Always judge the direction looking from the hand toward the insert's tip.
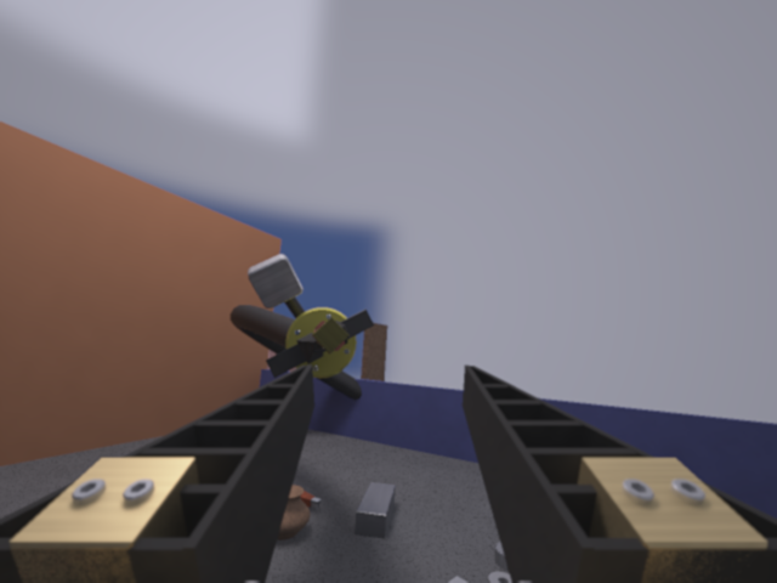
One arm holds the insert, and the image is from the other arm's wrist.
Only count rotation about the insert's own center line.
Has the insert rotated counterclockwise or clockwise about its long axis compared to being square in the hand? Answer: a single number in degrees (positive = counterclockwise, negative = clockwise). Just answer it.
-16

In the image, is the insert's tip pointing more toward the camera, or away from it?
Toward

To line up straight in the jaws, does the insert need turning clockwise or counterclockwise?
Counterclockwise
